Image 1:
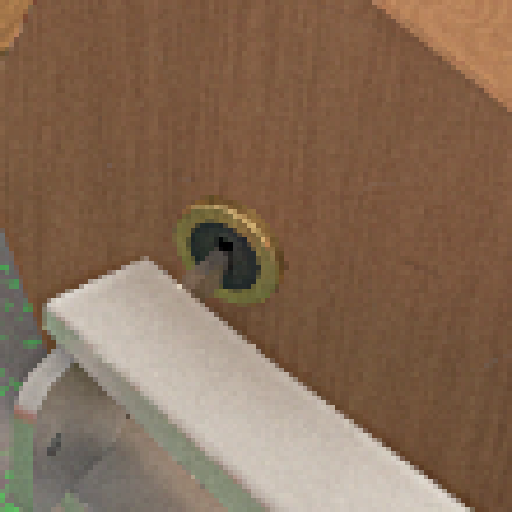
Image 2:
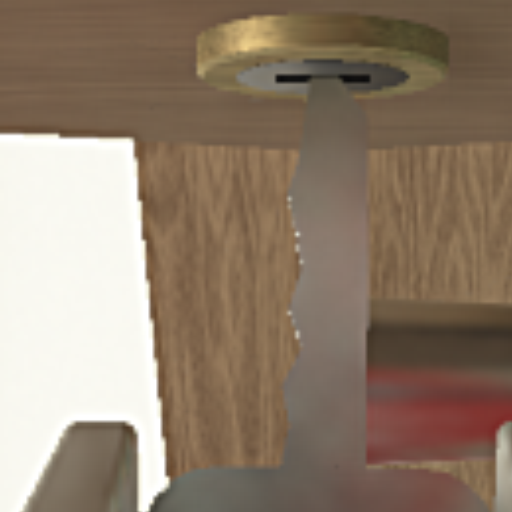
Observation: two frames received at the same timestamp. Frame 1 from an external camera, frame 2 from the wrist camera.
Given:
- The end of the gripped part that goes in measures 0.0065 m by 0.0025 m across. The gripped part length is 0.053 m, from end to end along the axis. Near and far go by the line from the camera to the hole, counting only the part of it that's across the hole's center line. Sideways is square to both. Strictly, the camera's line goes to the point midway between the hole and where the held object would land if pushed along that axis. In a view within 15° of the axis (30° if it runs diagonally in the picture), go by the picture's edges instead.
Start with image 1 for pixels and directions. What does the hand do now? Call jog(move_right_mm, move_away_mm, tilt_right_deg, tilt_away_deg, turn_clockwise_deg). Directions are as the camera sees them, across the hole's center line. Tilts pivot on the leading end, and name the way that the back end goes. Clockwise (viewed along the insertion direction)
jog(0.0, -0.1, 0, 1, 0)
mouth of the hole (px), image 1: (224, 256)
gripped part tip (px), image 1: (223, 257)
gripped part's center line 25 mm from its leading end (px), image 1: (134, 347)
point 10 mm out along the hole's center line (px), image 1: (189, 291)
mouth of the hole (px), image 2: (322, 77)
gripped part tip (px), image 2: (323, 79)
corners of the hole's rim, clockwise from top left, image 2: (274, 73), (370, 73), (369, 81), (275, 81)
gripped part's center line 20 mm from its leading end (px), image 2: (320, 354)
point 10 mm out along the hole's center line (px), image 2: (322, 213)
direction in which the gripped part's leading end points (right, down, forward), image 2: [0.01, -1.00, 0.00]
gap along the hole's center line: 0 mm
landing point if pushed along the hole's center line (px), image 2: (323, 77)
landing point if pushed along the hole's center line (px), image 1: (223, 256)

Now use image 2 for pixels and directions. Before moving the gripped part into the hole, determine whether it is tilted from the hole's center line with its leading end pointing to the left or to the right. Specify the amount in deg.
right, 0.7°
